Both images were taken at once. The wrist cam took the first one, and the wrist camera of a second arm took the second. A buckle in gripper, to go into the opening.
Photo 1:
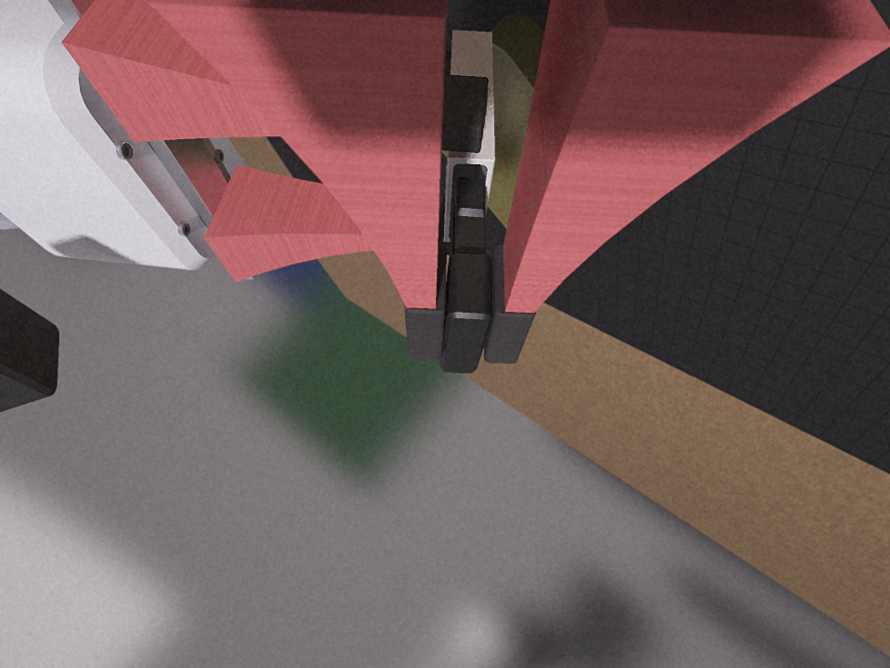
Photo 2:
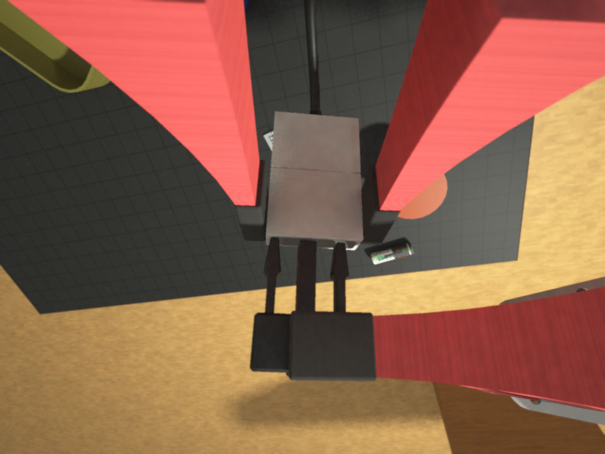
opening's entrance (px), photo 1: (466, 206)
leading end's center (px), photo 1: (466, 211)
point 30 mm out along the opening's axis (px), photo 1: (465, 290)
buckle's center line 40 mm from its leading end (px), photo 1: (463, 327)
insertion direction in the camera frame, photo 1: [0.03, -0.89, 0.45]
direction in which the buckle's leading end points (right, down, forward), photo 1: [0.04, -0.89, 0.45]
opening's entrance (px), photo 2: (313, 243)
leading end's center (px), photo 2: (307, 243)
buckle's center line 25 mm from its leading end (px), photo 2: (304, 308)
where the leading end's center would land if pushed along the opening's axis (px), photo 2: (307, 242)
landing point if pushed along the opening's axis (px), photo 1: (466, 211)
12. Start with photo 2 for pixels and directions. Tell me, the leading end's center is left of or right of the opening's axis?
left
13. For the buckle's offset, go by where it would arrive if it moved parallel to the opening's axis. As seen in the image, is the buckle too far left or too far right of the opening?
Too far left
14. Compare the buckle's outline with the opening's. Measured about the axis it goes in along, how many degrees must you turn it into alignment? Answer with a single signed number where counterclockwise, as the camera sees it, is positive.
+2 degrees
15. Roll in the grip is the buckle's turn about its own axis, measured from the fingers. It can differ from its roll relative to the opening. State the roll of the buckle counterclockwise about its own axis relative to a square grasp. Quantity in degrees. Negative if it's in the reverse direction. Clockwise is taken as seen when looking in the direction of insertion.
-2
